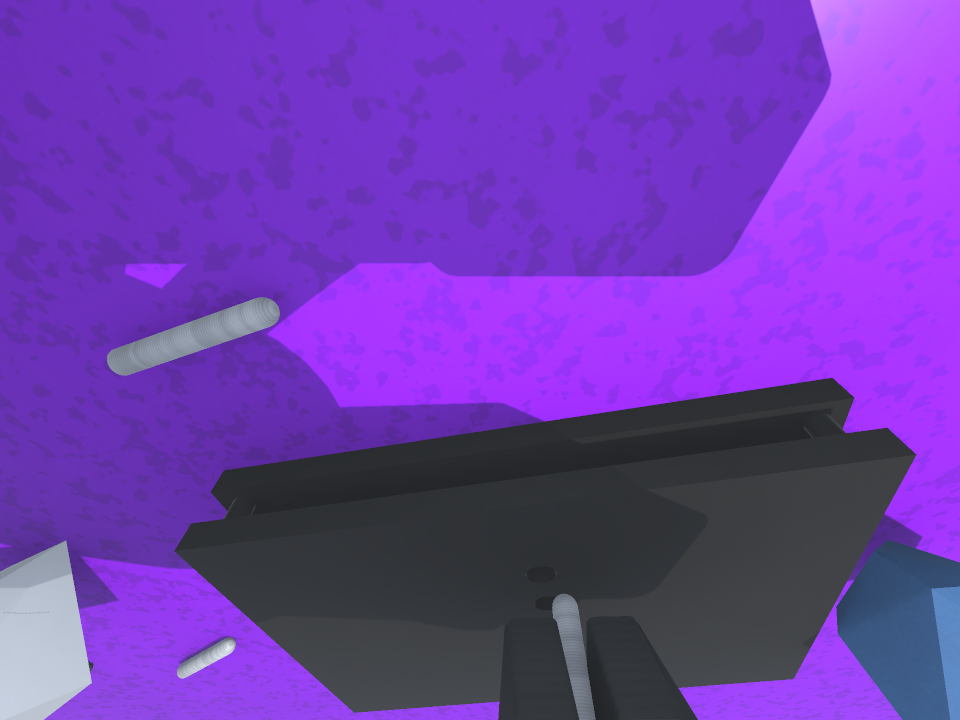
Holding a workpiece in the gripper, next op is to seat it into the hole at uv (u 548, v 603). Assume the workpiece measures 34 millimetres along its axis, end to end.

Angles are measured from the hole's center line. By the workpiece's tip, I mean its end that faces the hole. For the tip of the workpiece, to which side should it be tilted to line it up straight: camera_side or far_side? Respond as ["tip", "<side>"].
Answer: ["tip", "far_side"]
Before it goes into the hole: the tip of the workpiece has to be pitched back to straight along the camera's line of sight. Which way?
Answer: Away from the lens
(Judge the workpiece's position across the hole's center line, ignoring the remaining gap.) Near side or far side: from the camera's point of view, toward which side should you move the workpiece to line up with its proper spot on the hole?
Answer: Far side
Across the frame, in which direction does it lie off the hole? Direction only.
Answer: right
